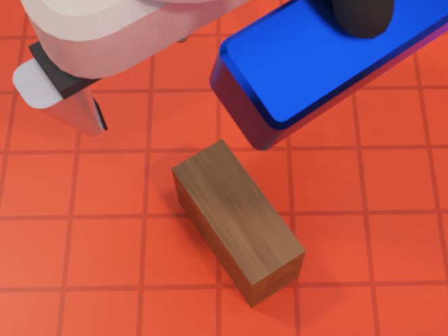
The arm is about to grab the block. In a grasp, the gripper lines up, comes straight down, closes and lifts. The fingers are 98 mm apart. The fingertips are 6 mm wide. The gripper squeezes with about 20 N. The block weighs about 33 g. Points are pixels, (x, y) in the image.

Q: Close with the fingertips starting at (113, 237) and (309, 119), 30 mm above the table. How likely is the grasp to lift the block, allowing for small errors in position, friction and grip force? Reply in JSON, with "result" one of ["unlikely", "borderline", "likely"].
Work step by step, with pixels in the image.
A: Way in: clear.
The fingers overlap it by 6 mm from their tips.
Width at the pads: 24 mm
Once gripped, the pads press on it head-on.
Weight: about 33 g
Center of mass: (237, 224), 19 mm horizontally from the middle of where it's gripped
The pads can hold that.
Answer: {"result": "likely"}
